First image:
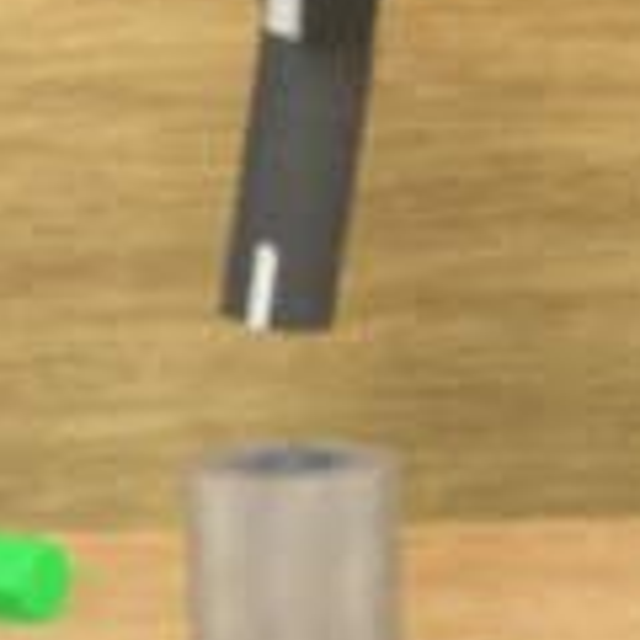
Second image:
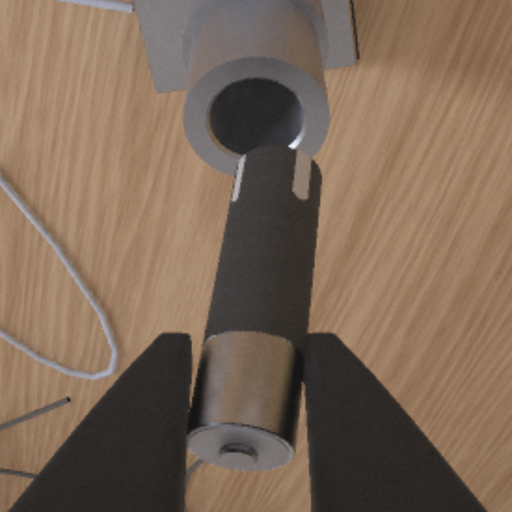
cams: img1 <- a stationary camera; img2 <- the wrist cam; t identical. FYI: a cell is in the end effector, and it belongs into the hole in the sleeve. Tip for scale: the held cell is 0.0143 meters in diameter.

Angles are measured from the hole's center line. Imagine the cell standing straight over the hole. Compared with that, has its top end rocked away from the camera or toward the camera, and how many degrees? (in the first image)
Toward the camera, 5 degrees.
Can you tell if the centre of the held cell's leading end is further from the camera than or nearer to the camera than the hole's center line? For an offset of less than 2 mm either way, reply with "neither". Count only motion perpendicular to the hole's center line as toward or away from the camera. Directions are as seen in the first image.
further
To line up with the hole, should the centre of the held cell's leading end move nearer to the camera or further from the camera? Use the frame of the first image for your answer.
nearer
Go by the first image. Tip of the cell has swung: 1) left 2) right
1
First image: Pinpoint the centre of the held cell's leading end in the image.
(275, 320)
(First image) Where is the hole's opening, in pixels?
(290, 458)
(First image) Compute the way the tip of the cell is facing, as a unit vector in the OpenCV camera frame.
[-0.16, 0.95, 0.25]
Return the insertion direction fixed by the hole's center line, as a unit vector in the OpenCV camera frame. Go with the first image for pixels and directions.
[0.03, 0.98, 0.17]
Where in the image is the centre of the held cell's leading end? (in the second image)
(279, 174)
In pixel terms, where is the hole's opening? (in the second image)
(256, 121)
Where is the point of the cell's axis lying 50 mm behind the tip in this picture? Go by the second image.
(239, 450)
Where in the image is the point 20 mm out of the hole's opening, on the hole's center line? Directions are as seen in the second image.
(257, 188)
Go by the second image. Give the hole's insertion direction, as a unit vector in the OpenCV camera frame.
[0.00, -0.47, 0.88]
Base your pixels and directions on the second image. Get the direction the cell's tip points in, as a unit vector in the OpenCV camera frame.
[0.13, -0.60, 0.79]
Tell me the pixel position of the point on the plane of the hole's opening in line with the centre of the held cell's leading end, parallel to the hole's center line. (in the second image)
(276, 118)
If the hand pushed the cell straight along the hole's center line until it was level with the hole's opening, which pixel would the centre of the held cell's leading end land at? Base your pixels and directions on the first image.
(280, 453)
